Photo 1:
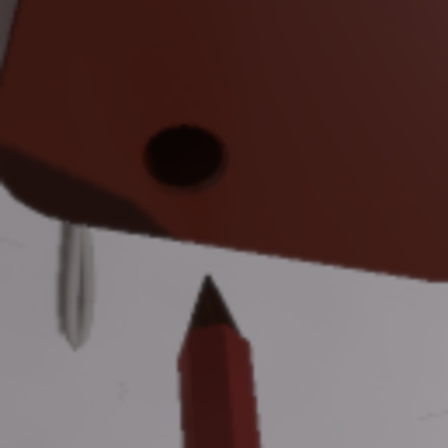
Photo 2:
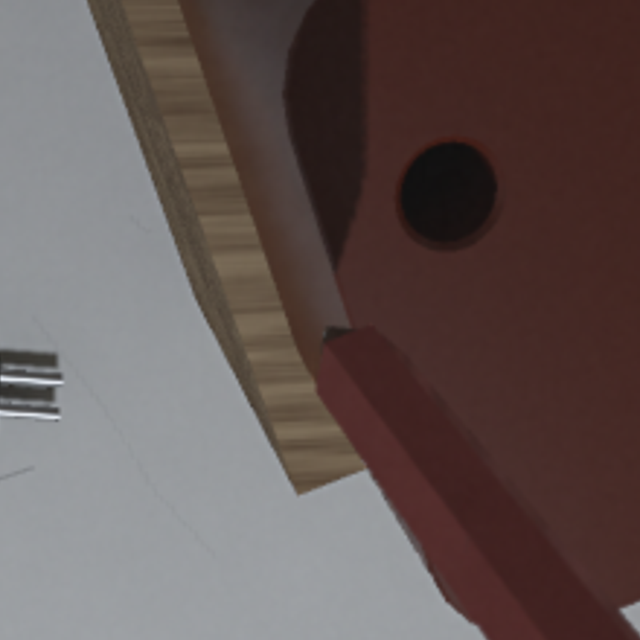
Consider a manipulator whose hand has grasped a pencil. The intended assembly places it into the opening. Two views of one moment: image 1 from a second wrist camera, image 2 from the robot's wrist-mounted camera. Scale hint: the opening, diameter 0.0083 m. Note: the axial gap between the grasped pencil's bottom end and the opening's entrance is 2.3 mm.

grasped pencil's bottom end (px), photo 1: (207, 277)
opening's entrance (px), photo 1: (183, 160)
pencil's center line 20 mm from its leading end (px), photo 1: (218, 405)
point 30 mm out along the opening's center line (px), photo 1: (206, 362)
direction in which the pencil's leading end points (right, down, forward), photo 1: [-0.13, -0.68, 0.72]
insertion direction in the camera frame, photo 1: [-0.16, -0.70, 0.70]
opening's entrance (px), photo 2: (450, 194)
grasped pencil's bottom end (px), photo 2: (328, 330)
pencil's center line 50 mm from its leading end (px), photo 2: (494, 548)
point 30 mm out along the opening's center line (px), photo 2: (556, 309)
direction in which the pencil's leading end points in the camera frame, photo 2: [-0.22, -0.50, 0.84]
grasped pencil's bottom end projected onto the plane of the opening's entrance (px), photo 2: (322, 321)
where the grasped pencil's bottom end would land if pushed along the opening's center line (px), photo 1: (206, 263)

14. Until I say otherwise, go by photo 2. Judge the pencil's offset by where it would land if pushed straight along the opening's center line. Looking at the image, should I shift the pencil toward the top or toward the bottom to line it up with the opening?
Shift it toward the top of the image.

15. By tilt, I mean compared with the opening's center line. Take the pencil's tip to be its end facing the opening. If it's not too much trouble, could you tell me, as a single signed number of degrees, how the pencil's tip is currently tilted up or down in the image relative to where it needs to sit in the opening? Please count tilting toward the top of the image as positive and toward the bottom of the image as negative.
-2°

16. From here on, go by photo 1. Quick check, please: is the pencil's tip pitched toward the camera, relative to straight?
No

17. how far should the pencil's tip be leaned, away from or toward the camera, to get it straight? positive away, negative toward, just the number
-2°
